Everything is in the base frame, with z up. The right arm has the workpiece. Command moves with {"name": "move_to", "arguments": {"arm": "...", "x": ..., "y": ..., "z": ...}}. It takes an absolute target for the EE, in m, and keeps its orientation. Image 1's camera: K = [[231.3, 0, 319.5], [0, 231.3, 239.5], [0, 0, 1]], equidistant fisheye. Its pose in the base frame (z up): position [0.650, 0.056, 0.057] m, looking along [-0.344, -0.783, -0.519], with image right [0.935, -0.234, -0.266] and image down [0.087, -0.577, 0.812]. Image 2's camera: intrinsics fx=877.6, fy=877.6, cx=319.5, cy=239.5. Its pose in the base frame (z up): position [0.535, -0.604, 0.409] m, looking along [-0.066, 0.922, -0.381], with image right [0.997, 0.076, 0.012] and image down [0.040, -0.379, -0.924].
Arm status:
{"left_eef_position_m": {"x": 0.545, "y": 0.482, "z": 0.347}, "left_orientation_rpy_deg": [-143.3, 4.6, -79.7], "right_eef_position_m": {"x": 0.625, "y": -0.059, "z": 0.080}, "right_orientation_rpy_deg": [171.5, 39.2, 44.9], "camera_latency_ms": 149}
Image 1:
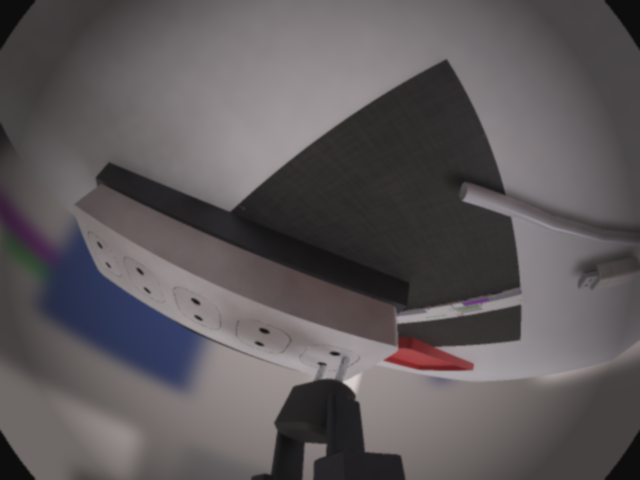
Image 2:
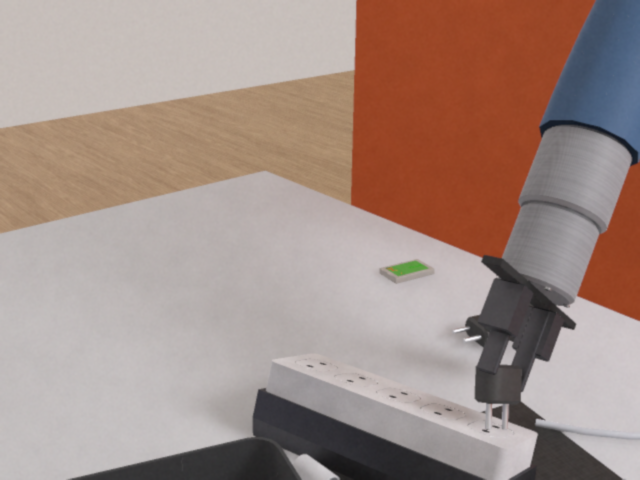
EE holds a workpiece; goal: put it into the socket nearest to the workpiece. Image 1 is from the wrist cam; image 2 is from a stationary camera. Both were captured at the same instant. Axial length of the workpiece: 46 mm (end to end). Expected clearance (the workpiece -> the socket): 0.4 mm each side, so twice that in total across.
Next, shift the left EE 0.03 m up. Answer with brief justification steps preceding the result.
Now at {"x": 0.545, "y": 0.482, "z": 0.347}
Move by {"x": 0.000, "y": 0.000, "z": 0.030}
x: 0.545 + 0.000 = 0.545
y: 0.482 + 0.000 = 0.482
z: 0.347 + 0.030 = 0.377
Answer: {"name": "move_to", "arguments": {"arm": "left", "x": 0.545, "y": 0.482, "z": 0.377}}
